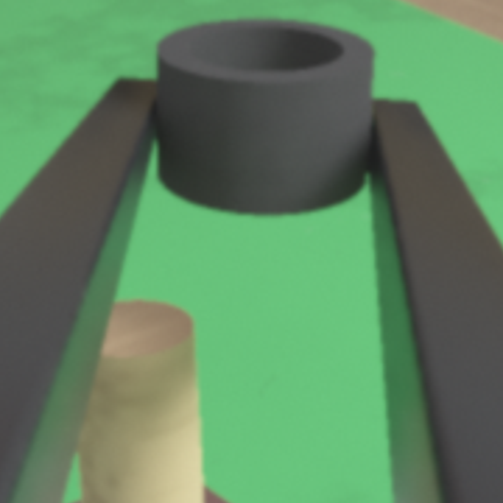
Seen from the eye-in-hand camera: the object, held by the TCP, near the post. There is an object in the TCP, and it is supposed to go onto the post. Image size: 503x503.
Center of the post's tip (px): [130, 327]
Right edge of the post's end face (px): [194, 324]
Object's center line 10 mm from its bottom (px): [263, 104]
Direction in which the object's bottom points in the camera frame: [0.01, 0.92, 0.38]
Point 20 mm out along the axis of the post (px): [121, 189]
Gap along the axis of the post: 19 mm
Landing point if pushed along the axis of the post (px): [264, 303]
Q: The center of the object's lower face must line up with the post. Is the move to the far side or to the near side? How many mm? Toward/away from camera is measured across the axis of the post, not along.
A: 6 mm to the near side
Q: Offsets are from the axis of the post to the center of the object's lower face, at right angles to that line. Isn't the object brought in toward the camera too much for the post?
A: No
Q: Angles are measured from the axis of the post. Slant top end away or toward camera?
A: away
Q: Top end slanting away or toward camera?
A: toward
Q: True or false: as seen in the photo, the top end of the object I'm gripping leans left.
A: False
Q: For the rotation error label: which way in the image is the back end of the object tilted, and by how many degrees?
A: Right, 3°
